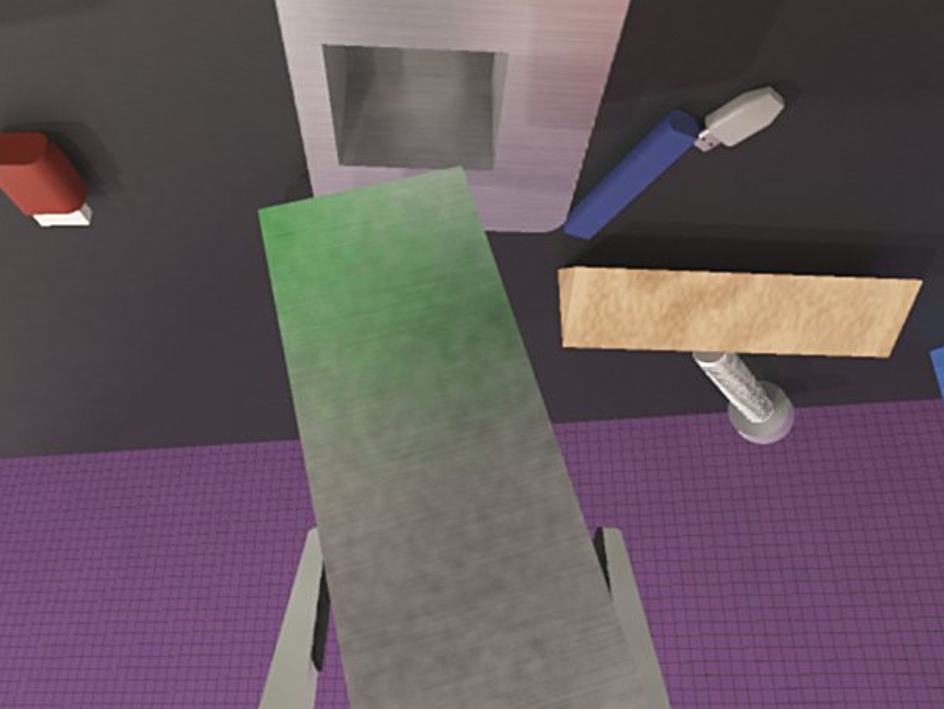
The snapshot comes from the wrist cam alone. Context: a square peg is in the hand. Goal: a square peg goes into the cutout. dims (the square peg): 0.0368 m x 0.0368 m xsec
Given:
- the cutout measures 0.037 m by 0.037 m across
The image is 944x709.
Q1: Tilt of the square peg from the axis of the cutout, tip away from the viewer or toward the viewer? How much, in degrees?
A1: away, 3°
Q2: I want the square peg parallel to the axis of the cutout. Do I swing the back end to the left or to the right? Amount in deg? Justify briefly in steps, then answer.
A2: Tip at (372, 246)
50 mm back along its center line: (435, 483)
If it were straight, that would be at (357, 495)
The difference has a component of 76.9 px to the right
At about 5.91 px/mm, that's 76.9 / 5.91 = 13.0 mm
Its back end leans asin(13.0 / 50) = 15° that way, so its tip points to the left
Final answer: left, 15°
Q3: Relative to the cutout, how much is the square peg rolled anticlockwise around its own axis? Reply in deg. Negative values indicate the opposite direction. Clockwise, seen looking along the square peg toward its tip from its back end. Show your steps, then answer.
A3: Across its tip, its midline runs from (280, 267) to (462, 226)
Matched to the cutout, that would run from (279, 264) to (462, 229)
So it's rolled about 3° anticlockwise
Final answer: 3
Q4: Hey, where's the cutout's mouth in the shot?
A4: (416, 114)
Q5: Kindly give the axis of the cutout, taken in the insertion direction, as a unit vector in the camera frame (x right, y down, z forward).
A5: [0.00, -0.90, 0.44]
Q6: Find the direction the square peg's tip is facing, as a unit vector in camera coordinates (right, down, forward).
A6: [-0.26, -0.86, 0.44]
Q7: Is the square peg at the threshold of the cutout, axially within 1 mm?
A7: no
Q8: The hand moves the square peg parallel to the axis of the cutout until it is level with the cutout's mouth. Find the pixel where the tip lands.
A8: (381, 111)
